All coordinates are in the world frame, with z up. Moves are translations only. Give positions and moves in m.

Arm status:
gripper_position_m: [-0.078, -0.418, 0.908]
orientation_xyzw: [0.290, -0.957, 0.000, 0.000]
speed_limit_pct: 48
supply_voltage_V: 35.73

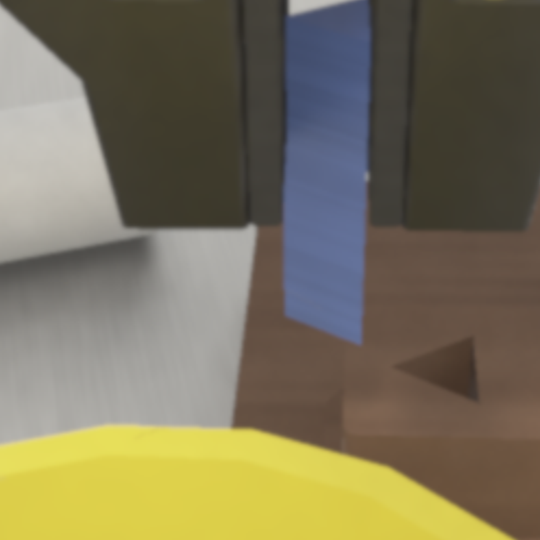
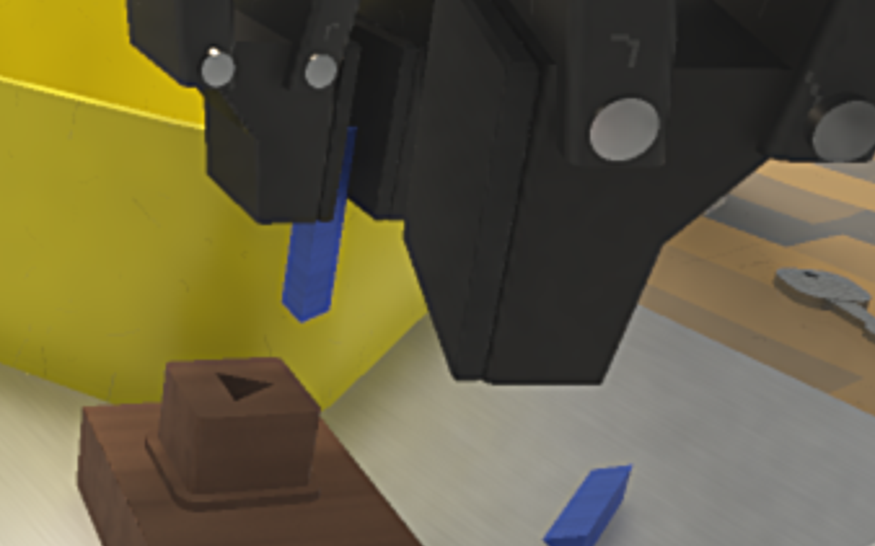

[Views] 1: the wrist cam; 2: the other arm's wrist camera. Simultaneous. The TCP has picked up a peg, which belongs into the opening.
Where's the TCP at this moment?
[-0.078, -0.418, 0.908]
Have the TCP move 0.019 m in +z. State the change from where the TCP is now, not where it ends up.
[0.000, 0.000, 0.019]
